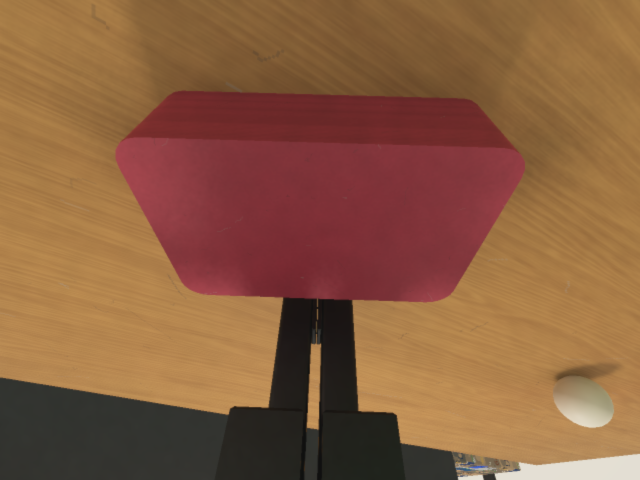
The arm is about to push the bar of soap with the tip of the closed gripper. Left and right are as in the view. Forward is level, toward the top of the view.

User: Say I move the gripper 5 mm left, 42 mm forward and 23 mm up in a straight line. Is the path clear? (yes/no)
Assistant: no
